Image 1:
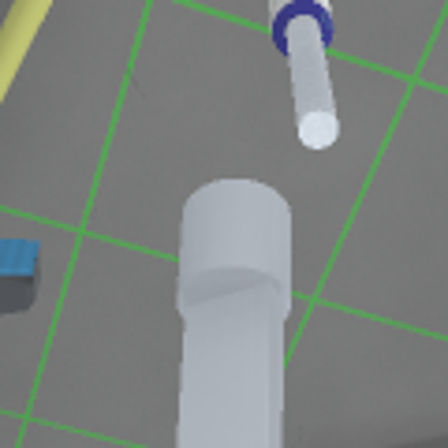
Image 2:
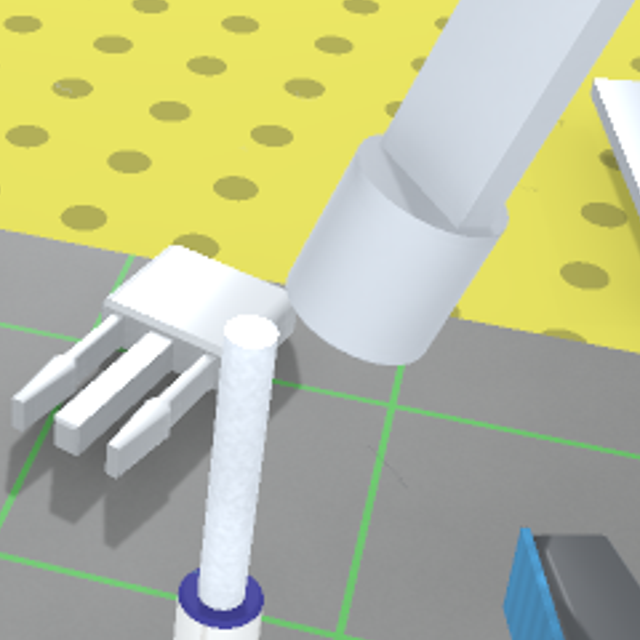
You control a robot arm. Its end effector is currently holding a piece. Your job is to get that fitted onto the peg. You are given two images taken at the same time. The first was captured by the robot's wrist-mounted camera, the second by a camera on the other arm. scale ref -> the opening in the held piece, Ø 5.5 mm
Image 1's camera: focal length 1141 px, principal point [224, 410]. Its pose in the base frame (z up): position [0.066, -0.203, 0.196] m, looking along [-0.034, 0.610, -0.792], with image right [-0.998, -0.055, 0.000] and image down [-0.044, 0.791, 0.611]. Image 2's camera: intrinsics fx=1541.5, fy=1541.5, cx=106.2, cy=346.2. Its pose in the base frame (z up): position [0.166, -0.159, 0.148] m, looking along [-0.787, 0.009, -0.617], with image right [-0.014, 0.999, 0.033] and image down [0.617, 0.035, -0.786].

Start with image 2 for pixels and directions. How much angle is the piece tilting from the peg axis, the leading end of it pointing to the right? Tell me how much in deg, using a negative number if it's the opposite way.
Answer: -18
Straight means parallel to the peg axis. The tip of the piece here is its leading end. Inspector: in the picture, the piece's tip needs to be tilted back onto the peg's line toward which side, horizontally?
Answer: Right
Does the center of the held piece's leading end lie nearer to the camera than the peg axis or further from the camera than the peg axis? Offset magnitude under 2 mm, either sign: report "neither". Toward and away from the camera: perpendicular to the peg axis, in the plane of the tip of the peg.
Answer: Nearer
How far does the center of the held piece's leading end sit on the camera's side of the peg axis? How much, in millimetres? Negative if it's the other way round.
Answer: +9
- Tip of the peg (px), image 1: [318, 130]
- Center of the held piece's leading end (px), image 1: [236, 216]
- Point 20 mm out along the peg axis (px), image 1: [330, 204]
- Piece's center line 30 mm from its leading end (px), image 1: [230, 420]
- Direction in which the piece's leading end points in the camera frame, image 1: [0.03, -0.83, 0.56]
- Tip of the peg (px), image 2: [251, 331]
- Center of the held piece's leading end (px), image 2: [355, 313]
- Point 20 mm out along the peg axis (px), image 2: [272, 147]
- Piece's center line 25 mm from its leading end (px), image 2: [503, 68]
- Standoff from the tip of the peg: 10 mm
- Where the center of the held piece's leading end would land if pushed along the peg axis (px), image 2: [341, 402]
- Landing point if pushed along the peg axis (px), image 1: [235, 179]
